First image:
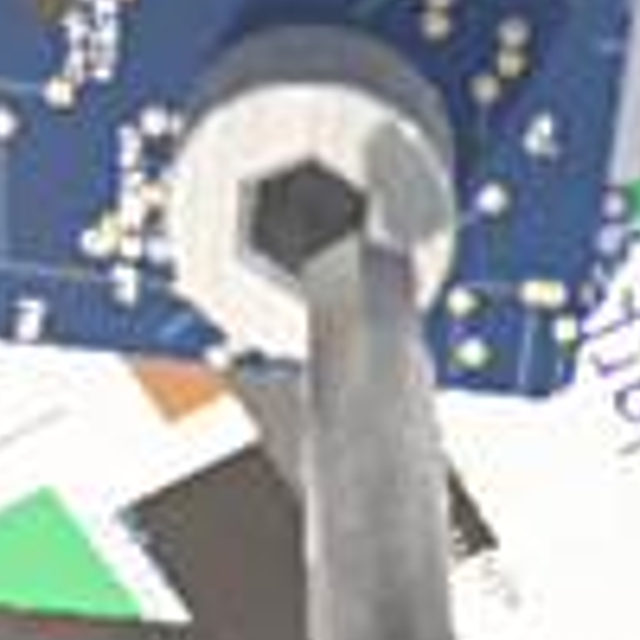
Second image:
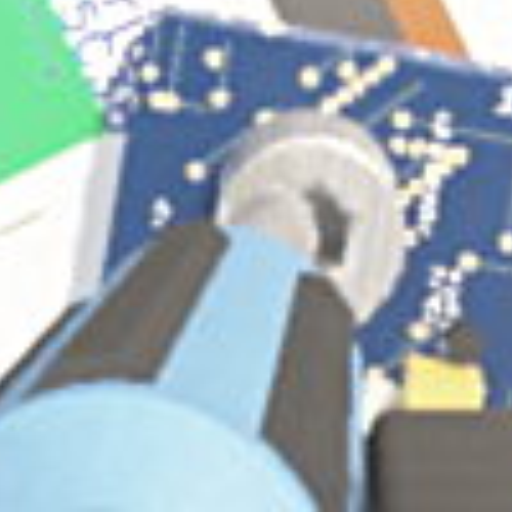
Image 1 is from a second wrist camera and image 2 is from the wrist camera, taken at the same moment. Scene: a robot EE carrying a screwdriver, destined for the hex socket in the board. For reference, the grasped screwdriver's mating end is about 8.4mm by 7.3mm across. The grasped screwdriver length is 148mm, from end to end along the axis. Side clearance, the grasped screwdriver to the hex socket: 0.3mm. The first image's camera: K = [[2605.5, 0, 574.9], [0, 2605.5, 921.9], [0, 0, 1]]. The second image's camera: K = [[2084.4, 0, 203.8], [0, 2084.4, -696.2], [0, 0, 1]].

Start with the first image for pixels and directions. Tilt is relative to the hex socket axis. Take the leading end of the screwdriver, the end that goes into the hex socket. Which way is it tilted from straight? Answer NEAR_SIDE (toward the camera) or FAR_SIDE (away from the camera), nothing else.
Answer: NEAR_SIDE
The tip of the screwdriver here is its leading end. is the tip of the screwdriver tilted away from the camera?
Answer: no
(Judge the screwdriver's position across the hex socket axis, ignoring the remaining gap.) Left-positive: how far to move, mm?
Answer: 3.7 mm
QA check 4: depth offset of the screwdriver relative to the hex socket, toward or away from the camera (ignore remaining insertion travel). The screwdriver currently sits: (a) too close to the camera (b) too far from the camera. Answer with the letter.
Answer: b
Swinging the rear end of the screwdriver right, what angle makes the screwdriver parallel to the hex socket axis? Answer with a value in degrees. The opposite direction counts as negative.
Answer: -4
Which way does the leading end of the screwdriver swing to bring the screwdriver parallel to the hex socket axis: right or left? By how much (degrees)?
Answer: Right, 4°
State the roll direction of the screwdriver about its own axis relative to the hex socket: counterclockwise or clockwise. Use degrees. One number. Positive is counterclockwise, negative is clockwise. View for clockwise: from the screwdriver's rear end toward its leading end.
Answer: 10
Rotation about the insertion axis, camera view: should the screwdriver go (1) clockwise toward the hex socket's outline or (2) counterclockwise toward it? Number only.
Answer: 1
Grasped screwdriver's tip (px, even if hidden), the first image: (362, 282)
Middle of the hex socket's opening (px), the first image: (309, 227)
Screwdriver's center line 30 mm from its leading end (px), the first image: (382, 589)
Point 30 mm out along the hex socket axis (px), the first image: (289, 440)
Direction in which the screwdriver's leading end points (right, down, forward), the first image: [-0.09, -0.75, 0.65]
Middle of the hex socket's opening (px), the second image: (310, 237)
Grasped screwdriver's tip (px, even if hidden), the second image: (277, 227)
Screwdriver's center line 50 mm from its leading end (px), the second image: (250, 295)
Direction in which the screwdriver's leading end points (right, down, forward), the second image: [0.07, 0.31, 0.95]
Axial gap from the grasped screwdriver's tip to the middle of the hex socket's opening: 4.1 mm
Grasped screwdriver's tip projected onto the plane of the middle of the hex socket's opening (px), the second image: (277, 214)
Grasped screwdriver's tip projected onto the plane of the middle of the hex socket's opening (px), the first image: (363, 256)
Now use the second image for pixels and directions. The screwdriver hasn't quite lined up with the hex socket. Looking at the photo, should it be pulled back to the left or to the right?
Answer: It should be pulled back to the right.
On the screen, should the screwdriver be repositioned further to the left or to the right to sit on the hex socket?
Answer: It should be repositioned further to the right.
